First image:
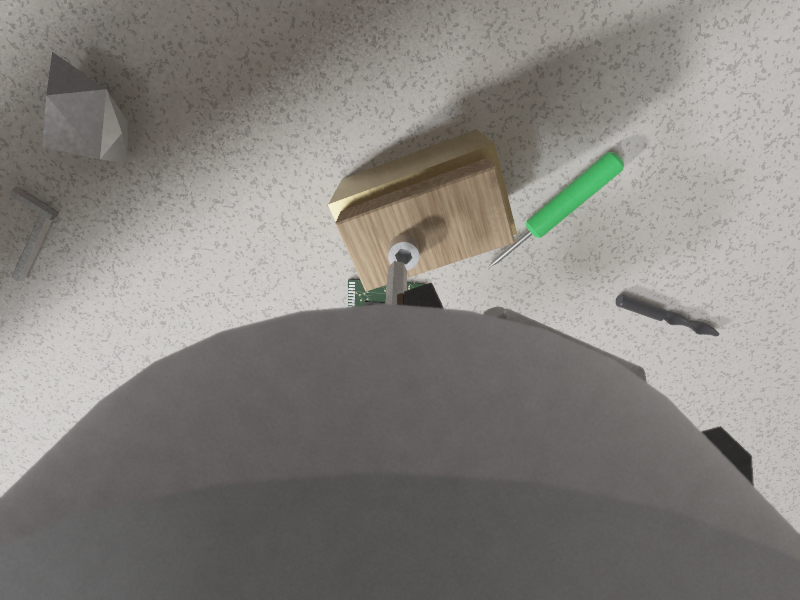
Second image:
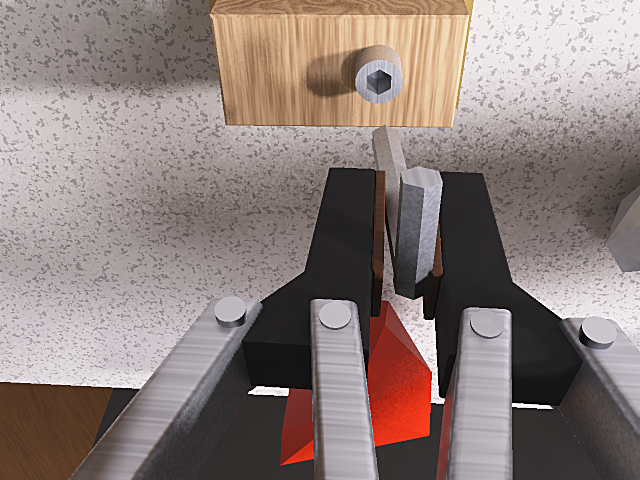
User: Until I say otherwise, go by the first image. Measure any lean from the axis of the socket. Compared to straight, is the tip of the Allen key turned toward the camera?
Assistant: Yes
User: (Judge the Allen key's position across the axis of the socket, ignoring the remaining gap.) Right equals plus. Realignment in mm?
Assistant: 2 mm
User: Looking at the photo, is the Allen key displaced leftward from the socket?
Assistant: Yes
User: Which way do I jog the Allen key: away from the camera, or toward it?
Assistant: away
